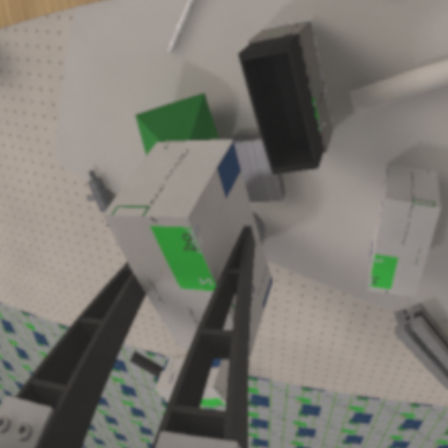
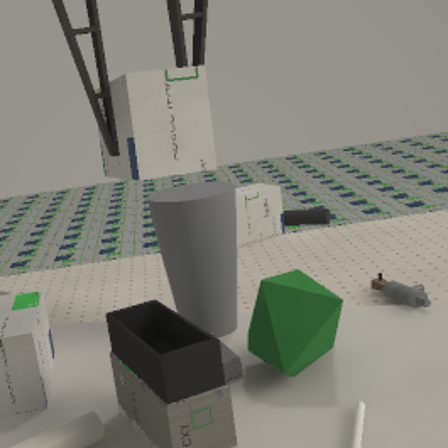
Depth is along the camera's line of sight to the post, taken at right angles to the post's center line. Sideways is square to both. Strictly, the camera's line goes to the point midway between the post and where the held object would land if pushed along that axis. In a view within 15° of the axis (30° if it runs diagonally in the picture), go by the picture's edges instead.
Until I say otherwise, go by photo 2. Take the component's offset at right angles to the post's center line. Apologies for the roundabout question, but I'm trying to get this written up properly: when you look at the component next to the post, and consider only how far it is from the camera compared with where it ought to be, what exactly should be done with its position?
Move it closer to the camera

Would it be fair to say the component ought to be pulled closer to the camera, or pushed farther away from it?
pulled

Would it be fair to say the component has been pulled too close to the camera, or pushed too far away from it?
pushed

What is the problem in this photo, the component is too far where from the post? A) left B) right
B

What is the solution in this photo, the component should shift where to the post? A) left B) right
A

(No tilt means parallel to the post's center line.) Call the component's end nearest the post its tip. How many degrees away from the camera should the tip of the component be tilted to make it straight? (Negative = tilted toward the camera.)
6°
